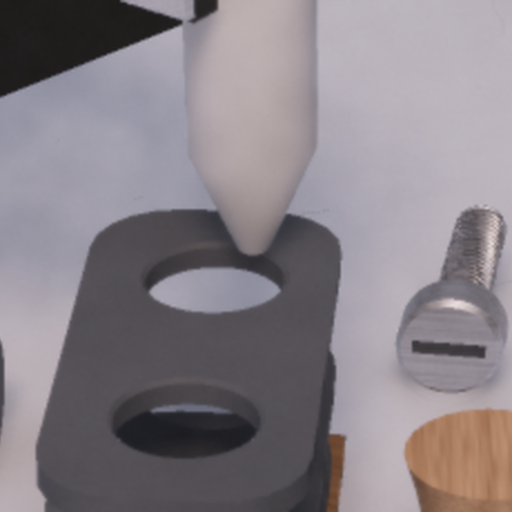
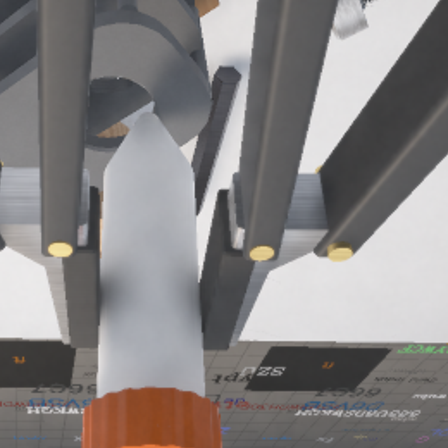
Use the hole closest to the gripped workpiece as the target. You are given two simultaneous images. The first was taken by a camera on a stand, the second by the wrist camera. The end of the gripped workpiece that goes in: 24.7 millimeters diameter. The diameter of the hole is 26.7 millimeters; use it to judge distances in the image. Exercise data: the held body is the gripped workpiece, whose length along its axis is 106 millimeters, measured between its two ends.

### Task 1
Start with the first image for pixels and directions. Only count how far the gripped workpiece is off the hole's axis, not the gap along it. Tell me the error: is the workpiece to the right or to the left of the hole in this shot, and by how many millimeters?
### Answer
To the right, 7.4 millimeters
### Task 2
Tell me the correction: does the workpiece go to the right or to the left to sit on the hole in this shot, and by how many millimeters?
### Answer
To the left, 7.4 millimeters
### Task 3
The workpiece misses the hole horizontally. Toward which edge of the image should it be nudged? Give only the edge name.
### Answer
left
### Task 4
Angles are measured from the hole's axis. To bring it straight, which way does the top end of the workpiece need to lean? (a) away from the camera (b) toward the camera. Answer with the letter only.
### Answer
a
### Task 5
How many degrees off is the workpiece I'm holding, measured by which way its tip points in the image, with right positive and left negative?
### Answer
2°
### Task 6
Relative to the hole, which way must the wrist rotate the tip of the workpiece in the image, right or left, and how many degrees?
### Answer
Left, 2 degrees
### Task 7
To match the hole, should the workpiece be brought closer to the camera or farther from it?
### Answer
Closer
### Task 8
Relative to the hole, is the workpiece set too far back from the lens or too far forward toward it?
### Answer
Too far back from the lens, 8.1 mm.
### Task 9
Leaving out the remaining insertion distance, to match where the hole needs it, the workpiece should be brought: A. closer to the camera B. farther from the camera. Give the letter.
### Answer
A
